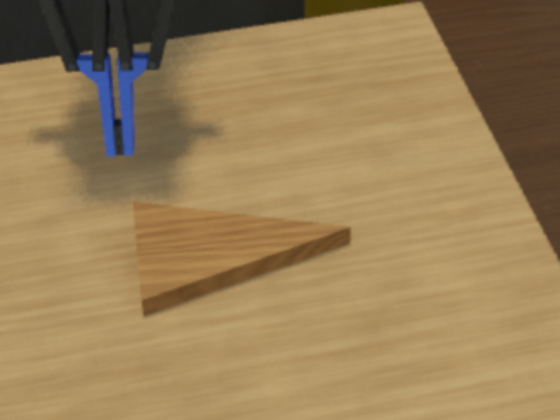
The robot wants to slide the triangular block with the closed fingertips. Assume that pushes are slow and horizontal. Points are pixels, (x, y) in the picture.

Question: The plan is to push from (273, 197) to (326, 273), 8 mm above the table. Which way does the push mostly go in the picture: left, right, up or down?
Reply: down

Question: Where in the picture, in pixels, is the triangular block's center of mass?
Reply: (209, 249)

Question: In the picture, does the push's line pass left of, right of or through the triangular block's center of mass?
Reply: Right of it

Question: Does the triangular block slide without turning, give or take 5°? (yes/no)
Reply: no
